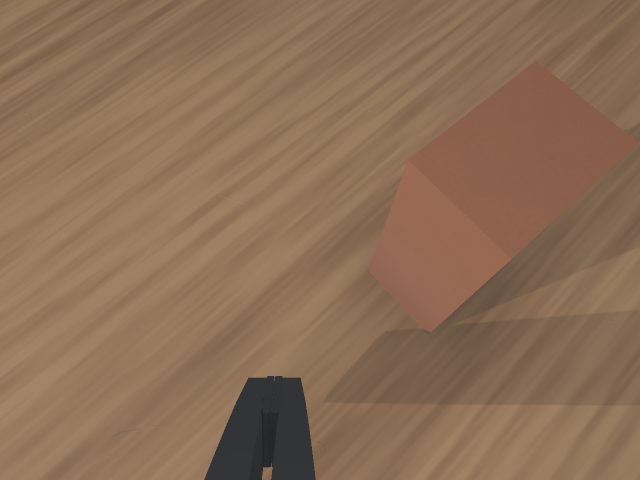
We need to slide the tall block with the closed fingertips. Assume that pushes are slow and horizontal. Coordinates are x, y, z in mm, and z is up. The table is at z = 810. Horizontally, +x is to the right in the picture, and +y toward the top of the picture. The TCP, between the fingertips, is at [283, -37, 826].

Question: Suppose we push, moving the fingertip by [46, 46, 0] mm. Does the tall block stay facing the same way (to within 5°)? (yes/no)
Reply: no

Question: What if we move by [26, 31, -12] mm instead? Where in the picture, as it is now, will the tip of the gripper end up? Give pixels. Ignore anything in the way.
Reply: [353, 311]

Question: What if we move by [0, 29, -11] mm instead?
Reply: [279, 316]

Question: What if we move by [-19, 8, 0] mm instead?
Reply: [215, 372]

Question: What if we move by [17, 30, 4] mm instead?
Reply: [329, 303]

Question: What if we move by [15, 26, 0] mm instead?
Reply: [322, 317]

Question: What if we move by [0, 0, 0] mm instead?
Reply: [274, 401]
